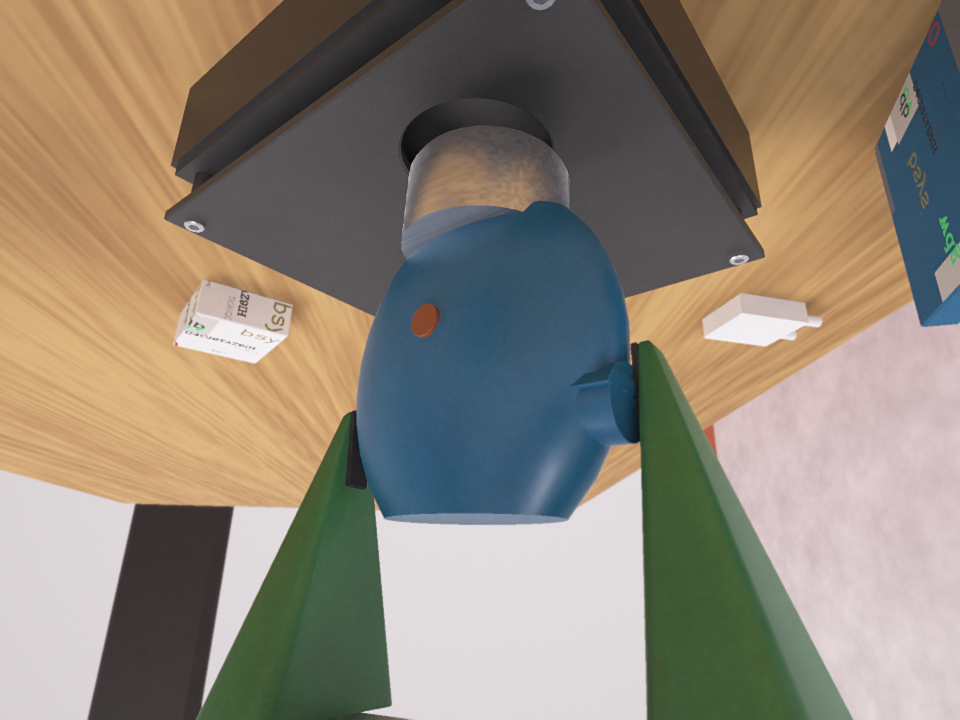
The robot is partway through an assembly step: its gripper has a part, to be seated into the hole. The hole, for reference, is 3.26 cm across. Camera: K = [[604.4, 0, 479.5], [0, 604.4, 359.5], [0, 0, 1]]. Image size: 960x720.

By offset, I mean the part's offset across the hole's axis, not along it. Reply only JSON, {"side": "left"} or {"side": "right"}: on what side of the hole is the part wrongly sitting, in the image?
{"side": "right"}

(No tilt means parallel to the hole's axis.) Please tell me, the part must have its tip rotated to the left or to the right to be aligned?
To the left.

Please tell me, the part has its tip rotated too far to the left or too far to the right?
Too far to the right.

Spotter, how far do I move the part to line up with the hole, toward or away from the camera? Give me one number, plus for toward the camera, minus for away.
-6 mm

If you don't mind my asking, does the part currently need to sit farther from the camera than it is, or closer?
farther
